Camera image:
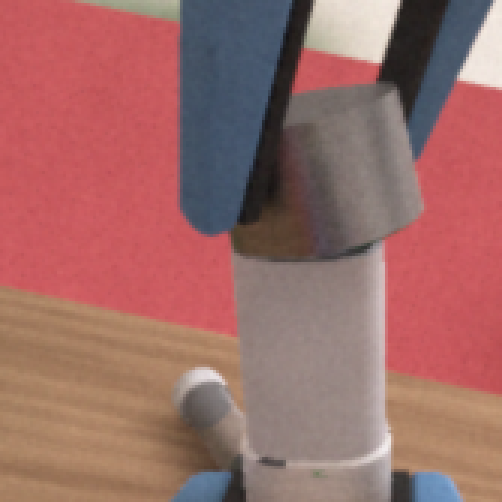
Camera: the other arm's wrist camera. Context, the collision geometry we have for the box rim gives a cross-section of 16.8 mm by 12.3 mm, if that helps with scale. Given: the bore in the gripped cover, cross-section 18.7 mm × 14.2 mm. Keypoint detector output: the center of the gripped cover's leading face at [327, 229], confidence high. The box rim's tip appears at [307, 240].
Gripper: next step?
Tilt the gripped cover's back end 12° right and 5° closer to the camera, pivoting on its leading end. Twist it 39° counterclockwise, as seen from its back end. Move the gripped cover 2.2 mm left and 3.7 mm farther from the camera. Then slide it straight on.
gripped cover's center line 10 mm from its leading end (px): [303, 136]
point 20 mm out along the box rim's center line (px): [298, 52]
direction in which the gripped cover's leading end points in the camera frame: [0.22, 0.87, 0.43]
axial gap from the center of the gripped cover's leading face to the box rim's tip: 2.6 mm
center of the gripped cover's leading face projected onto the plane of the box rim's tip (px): [328, 251]
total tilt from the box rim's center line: 13°
